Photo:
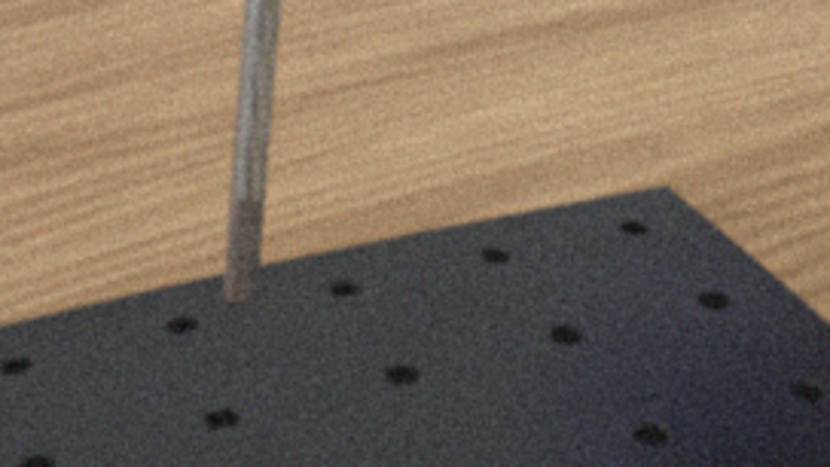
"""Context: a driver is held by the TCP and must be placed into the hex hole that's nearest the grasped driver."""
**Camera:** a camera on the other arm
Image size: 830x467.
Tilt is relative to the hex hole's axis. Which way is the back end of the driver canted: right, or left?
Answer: It's canted right.
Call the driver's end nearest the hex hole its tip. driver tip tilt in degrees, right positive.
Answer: -10
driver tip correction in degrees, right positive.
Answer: 10
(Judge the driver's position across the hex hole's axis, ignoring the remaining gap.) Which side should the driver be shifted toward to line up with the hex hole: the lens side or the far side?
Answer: the lens side
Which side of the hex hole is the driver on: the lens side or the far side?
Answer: the far side
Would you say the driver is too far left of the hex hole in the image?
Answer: No
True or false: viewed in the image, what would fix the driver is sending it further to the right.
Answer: False
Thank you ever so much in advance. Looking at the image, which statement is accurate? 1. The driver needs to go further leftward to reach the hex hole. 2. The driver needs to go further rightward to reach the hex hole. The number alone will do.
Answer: 1
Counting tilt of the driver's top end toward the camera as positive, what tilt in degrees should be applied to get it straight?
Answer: 12°
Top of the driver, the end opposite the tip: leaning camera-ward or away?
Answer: Away
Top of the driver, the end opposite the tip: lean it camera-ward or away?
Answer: Camera-ward
